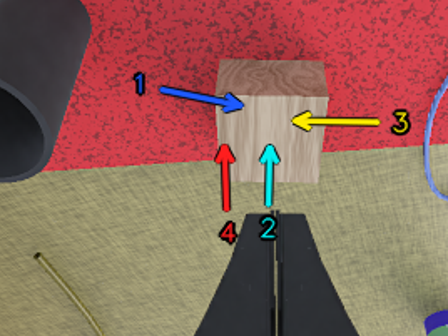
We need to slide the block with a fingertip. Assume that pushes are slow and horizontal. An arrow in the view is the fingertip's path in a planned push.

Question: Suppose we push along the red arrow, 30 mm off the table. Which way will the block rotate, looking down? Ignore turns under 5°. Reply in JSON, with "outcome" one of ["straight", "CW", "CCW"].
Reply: {"outcome": "CW"}
